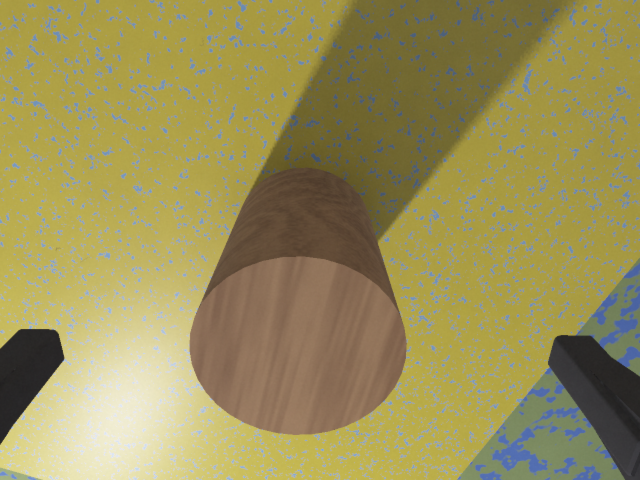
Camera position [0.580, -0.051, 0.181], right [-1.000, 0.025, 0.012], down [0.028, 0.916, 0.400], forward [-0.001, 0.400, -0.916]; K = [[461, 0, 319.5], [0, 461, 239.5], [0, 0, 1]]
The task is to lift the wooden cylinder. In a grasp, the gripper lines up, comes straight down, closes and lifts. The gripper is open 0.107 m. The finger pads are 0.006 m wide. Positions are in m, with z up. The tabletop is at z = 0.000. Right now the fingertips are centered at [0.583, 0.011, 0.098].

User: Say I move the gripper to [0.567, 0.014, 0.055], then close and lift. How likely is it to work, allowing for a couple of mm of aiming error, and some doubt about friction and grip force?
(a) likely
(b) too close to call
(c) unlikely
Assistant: a

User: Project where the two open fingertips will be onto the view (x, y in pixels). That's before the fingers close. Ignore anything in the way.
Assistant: [187, 263] and [535, 268]

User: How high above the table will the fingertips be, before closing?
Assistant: 0.055 m
